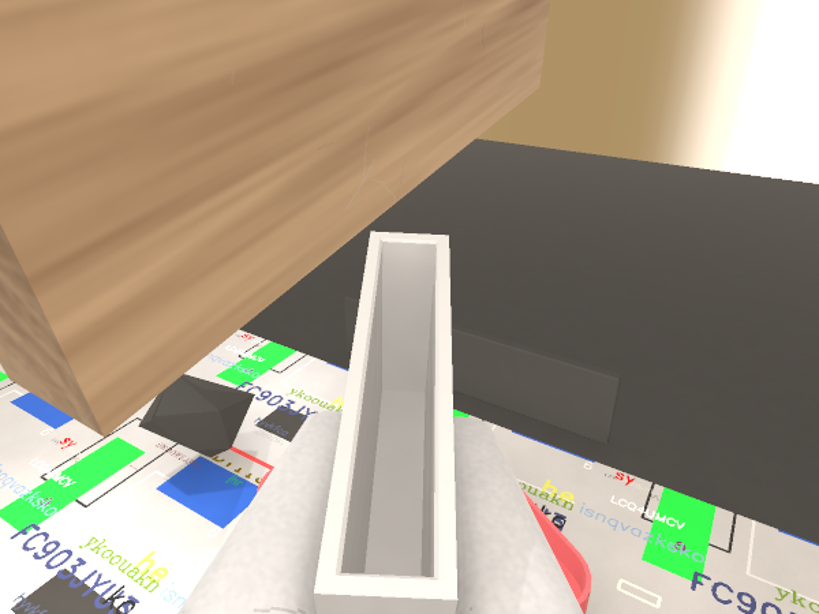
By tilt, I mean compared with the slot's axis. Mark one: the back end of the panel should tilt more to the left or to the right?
right
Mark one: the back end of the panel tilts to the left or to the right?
left
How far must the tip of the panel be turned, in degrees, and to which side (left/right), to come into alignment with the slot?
2.3 degrees, left
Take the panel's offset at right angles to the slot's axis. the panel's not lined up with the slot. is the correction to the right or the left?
to the right
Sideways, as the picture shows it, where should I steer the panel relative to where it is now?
Further right
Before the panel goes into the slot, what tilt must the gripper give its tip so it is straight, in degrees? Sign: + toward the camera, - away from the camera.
-2.6°
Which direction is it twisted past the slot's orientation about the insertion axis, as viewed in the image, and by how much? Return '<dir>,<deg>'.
clockwise,28.4
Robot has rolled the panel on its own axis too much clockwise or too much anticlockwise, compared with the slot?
clockwise
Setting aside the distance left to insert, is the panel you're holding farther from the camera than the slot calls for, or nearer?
Nearer
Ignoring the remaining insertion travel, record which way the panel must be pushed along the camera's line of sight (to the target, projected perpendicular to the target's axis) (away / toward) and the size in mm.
Away, 11.7 mm
